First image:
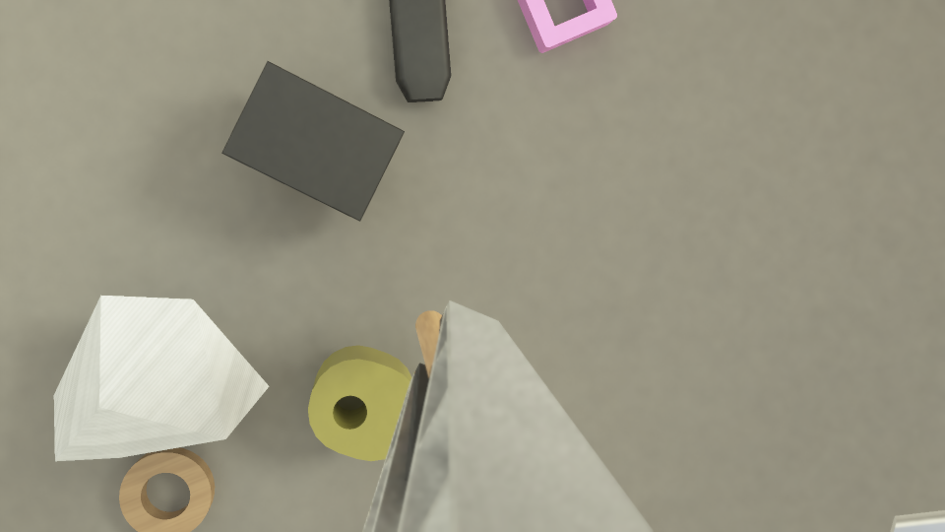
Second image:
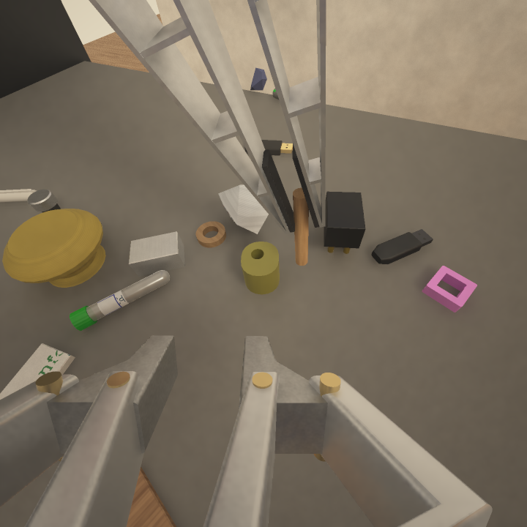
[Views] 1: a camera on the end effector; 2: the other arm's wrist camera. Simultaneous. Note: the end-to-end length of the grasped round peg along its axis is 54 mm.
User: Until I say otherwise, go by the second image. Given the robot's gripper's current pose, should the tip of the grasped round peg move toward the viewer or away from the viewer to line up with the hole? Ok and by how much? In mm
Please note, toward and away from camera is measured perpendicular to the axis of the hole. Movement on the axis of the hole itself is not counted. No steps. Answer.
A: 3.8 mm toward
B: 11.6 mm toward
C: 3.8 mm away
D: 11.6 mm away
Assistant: D

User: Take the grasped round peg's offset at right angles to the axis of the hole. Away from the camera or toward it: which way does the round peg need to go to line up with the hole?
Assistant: away

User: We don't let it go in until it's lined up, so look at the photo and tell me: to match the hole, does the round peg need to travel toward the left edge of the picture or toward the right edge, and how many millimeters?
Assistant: Toward the left edge, 28.8 mm

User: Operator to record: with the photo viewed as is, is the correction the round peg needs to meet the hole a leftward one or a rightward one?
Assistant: Leftward
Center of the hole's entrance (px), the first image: (350, 412)
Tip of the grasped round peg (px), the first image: (430, 325)
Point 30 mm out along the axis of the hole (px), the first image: (348, 443)
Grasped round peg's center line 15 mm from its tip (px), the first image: (434, 336)
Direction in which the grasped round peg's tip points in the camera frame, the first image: [-0.12, -0.10, 0.99]
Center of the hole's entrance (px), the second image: (257, 254)
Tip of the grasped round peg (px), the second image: (301, 260)
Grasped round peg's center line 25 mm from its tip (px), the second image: (301, 234)
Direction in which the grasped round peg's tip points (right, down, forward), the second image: [0.12, 0.58, 0.80]
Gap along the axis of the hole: 6.2 mm
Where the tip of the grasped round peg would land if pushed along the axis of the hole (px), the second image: (301, 266)
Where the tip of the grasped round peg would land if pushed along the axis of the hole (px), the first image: (428, 322)

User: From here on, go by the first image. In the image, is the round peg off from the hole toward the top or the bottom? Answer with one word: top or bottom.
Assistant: top

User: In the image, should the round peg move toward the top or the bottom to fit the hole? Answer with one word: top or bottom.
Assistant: bottom
